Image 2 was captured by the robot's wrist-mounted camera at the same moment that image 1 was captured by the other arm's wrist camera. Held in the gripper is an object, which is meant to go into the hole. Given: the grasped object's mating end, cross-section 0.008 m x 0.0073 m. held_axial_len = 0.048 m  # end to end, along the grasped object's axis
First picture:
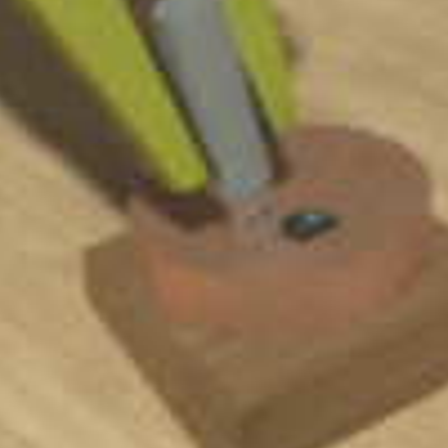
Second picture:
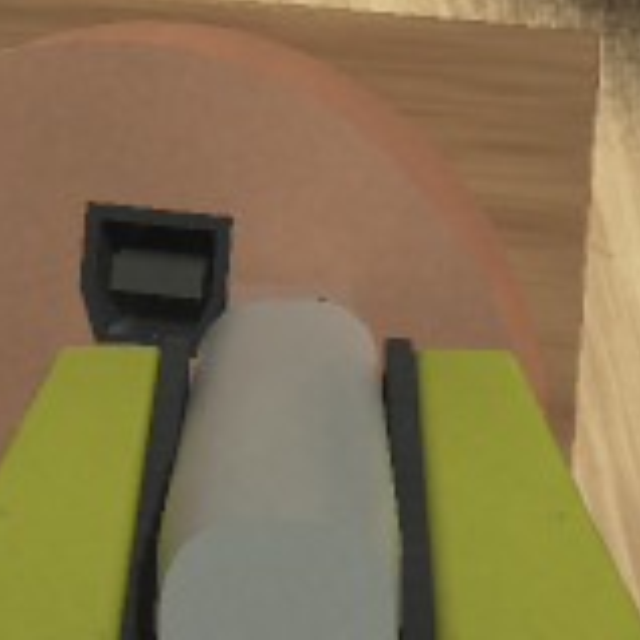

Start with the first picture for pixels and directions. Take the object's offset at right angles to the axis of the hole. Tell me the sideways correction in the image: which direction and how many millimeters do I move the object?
Right, 9.8 mm
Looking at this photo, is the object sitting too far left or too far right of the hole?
It's sitting too far left.
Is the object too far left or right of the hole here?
left
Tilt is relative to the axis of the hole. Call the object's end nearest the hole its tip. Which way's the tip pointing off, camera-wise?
Away from the camera.
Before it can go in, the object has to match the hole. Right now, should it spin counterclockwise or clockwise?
clockwise
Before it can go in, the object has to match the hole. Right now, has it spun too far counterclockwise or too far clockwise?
counterclockwise
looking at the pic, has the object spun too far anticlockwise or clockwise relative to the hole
anticlockwise
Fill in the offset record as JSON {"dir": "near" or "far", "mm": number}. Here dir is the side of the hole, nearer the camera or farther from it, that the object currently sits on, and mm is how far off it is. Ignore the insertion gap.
{"dir": "near", "mm": 2.9}
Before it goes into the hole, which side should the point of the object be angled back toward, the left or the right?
It should be angled back toward the left.
